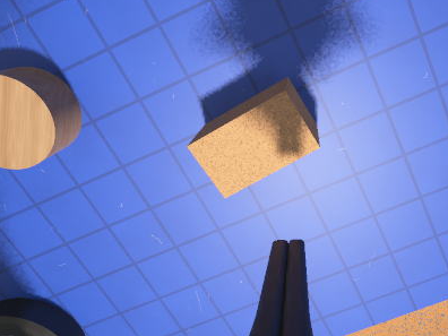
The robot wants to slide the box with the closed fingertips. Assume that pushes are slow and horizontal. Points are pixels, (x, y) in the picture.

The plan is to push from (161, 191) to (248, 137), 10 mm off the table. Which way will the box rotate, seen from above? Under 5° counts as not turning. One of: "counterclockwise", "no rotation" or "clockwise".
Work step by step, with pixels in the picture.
In the picture, it goes mostly right.
The center of mass is at (257, 135). Projected to the push's height, it's at (259, 130).
The push's line passes through the center of mass.
Pushing right, through the center of mass, slides it with almost no turn.
Answer: no rotation
